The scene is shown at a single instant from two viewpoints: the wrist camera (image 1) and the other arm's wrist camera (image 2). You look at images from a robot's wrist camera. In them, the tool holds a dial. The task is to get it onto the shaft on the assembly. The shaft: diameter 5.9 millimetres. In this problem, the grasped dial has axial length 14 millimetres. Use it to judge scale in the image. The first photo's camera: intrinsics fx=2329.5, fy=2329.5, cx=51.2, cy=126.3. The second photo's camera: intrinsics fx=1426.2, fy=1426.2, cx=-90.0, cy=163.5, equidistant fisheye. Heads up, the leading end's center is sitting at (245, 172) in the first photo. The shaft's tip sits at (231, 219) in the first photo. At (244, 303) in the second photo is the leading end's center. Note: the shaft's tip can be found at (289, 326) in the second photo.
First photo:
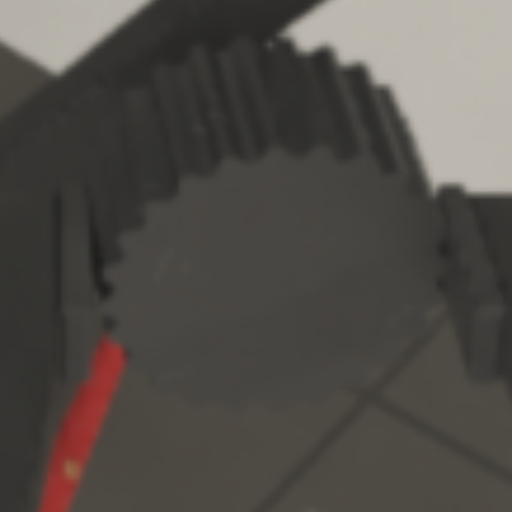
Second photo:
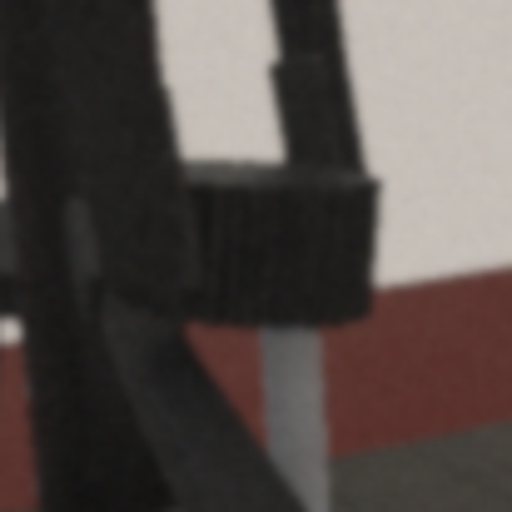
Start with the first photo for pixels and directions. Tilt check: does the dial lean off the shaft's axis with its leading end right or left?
Left

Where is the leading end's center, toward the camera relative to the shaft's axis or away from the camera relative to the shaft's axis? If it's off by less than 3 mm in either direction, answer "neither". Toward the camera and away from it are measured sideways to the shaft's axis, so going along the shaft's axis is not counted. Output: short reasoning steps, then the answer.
The first photo: leading end at (245, 172), shaft at (231, 219)
The second photo: leading end at (244, 303), shaft at (289, 326)
Let g be the gap along the axis, d the offset away from the first photo's camera, and s the offset to the right in the first photo
s ≈ 1.8 mm
In the first photo it looks -3.5 mm out along the axis: 0.55 g + 0.83 d - 0.01 s = -3.5
In the second photo it looks 2.7 mm out along the axis: 0.98 g - 0.07 d + 0.18 s = 2.7
Solving: g = 2.0 mm, d = -5.5 mm
=> Toward

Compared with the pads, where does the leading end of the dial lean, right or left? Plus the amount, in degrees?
Left, 6 degrees

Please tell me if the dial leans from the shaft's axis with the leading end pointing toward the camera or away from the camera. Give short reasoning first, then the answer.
If it were straight, the dial would be seen about 32° from end-on
It's seen about 40° from end-on
Its back end leans 40 - 32 = 8° away from the camera, so its leading end points toward the camera
=> Toward

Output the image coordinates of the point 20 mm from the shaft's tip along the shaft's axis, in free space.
(260, 365)

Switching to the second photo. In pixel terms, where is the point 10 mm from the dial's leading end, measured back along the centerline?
(250, 207)

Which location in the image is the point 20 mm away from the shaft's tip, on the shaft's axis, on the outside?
(273, 128)

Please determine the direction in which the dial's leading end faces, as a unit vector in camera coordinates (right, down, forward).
[-0.03, 0.99, 0.10]

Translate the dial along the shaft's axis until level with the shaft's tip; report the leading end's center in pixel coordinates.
(245, 323)

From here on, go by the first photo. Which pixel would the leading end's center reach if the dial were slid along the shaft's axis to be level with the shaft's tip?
(242, 158)
